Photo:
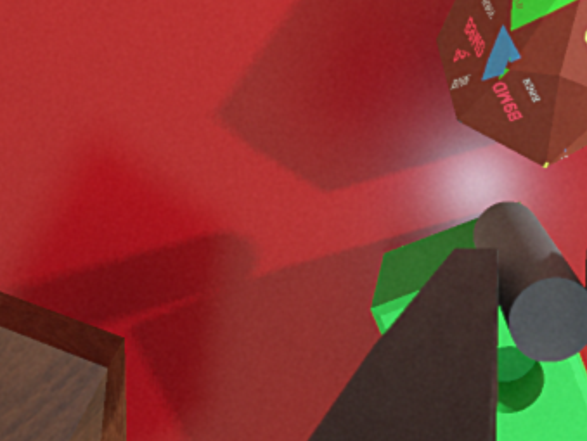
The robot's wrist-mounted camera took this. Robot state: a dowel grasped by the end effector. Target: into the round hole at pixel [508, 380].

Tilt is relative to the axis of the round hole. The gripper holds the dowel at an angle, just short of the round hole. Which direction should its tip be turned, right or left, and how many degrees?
Right, 5.3 degrees

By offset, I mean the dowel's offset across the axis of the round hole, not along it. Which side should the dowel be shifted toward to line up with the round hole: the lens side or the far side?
the far side

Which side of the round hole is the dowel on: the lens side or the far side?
the lens side
